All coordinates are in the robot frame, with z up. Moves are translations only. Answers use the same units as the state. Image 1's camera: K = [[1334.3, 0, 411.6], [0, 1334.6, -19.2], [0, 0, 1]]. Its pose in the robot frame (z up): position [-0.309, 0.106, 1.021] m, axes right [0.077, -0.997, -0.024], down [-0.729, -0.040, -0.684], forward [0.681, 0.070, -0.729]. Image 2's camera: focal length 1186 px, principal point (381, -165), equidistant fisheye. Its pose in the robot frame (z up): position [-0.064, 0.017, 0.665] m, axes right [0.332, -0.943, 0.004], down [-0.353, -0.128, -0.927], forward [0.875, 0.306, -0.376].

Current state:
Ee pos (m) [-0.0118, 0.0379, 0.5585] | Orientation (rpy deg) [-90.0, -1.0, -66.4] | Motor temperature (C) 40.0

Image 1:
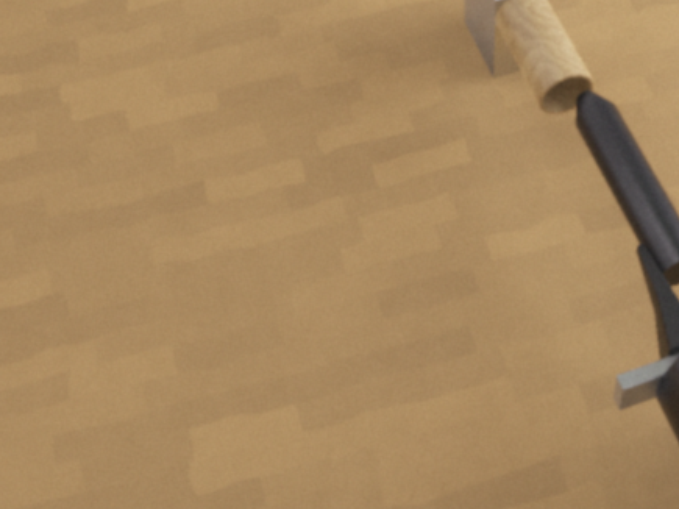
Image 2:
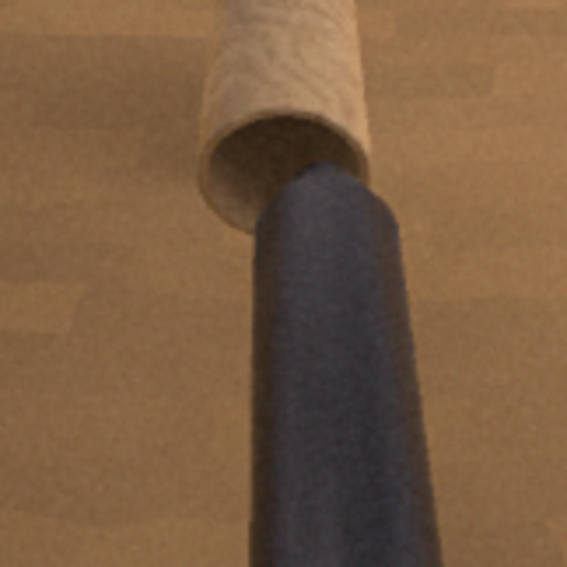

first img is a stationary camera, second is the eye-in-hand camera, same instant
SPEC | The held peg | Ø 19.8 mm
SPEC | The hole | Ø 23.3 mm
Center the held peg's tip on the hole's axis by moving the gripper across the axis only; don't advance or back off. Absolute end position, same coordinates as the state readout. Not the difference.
[-0.0141, 0.0431, 0.5548]
